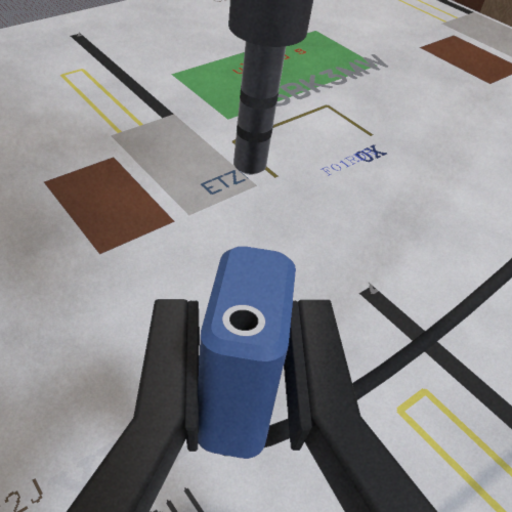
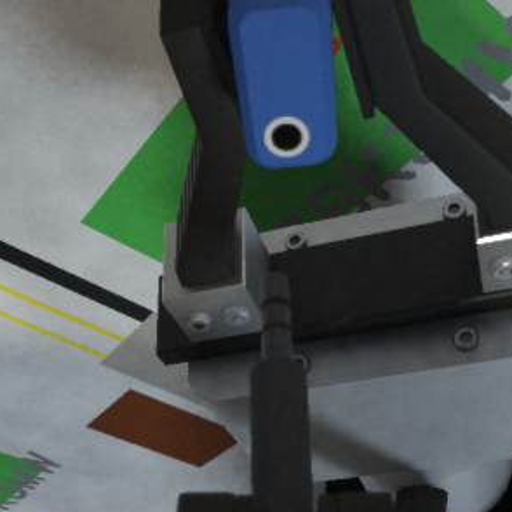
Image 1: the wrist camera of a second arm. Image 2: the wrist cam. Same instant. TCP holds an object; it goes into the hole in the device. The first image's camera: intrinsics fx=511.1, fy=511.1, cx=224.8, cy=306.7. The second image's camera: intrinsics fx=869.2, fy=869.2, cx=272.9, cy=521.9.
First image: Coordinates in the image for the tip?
[249, 167]
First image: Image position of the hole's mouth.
[243, 320]
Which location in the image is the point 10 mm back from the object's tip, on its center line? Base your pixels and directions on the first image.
[261, 74]
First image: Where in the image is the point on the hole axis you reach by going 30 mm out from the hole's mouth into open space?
[271, 112]
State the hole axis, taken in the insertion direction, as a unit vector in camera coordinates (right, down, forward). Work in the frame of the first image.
[-0.07, 0.71, 0.70]
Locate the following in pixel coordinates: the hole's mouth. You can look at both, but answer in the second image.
[286, 137]
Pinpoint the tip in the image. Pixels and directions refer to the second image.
[275, 278]
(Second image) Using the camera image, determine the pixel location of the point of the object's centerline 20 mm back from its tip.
[279, 420]
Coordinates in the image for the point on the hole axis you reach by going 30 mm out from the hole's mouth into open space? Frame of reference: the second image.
[285, 298]
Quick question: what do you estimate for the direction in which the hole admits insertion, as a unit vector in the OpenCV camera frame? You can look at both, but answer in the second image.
[0.01, -0.86, 0.52]
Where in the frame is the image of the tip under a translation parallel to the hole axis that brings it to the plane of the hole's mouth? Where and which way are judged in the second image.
[277, 149]
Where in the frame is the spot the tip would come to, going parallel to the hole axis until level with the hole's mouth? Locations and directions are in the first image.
[231, 327]
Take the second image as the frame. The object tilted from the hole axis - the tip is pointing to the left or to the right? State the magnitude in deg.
2° left
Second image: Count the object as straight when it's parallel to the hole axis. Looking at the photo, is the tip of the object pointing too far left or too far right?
It's pointing too far left.
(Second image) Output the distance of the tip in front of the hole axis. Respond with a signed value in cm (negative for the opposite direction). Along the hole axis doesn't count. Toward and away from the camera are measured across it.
-0.2
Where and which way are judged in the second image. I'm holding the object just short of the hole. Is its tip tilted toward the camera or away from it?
Toward the camera.
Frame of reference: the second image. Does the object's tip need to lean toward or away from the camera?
It needs to lean away from the camera.
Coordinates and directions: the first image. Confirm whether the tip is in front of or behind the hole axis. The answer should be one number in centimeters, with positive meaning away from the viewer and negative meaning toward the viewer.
-0.2
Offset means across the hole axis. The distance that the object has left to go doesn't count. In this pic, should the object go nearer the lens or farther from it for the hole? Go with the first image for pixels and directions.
Farther
